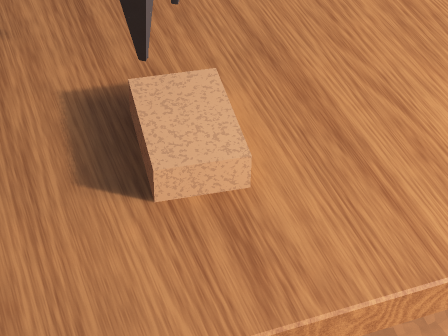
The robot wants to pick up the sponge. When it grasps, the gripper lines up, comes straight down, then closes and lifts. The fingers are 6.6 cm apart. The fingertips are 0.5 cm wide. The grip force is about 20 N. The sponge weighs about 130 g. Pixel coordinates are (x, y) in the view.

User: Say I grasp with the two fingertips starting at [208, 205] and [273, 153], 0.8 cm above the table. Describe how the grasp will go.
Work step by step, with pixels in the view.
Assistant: Way in: clear.
The fingers overlap it by 1.9 cm from their tips.
They meet a corner or a slope.
That's too steep for friction to hold.
Answer: It slips out as the fingers close.
